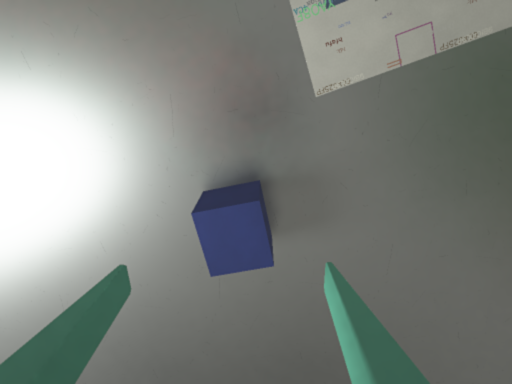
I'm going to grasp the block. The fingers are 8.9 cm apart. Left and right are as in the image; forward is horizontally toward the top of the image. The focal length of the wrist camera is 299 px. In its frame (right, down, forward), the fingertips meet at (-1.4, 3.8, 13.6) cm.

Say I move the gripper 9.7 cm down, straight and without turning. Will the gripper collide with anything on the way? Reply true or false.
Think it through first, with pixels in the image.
Path of the gripper's tip: (226, 276) to (240, 198)
Height above the table: 12.1 cm to 2.4 cm
Nothing is in the way.
Answer: false

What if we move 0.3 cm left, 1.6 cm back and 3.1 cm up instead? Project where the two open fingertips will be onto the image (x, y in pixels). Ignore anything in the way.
(94, 362) and (330, 362)

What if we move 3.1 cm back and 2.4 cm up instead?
(115, 374) and (330, 374)
